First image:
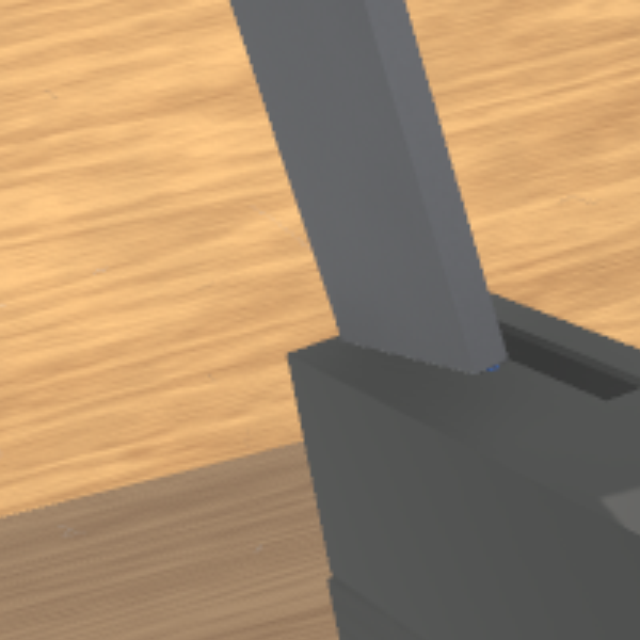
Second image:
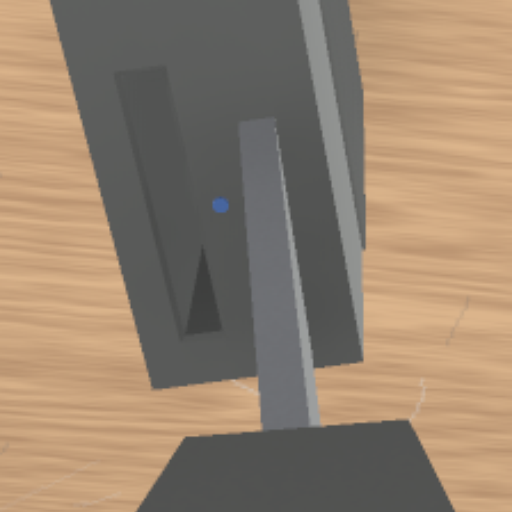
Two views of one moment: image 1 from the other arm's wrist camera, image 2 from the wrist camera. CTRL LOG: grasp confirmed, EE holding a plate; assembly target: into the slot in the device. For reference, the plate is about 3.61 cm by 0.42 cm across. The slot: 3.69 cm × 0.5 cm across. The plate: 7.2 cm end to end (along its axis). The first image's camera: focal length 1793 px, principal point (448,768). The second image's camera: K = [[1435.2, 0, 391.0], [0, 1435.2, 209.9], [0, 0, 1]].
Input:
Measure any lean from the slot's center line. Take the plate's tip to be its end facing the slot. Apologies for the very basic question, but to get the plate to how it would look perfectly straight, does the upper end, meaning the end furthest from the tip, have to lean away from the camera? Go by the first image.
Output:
No

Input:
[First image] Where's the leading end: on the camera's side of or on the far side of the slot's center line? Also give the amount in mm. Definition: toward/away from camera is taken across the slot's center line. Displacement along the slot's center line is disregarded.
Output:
camera's side, 1.7 mm

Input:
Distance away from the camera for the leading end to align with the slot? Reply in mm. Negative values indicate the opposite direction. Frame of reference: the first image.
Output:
1.7

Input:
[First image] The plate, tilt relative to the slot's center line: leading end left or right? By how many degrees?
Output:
right, 8°

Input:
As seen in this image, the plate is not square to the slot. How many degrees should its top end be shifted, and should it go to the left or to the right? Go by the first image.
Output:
8 degrees, to the right

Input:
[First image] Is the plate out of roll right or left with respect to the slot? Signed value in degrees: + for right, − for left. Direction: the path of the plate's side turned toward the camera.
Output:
-2

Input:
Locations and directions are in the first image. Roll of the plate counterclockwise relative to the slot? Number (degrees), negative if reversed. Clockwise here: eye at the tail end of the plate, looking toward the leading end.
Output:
-2
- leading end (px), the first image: (419,350)
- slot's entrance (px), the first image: (534,352)
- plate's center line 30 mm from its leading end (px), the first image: (337,87)
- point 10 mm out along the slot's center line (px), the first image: (523,268)
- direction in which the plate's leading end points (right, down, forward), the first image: [0.29, 0.85, 0.45]
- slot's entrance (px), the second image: (173,210)
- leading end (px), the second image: (277,242)
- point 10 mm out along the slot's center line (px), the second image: (163,249)
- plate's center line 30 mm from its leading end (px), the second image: (294,407)
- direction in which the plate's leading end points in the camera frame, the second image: [-0.13, -0.57, 0.81]
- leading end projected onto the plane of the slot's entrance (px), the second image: (278,231)
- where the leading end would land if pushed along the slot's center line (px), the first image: (423,374)
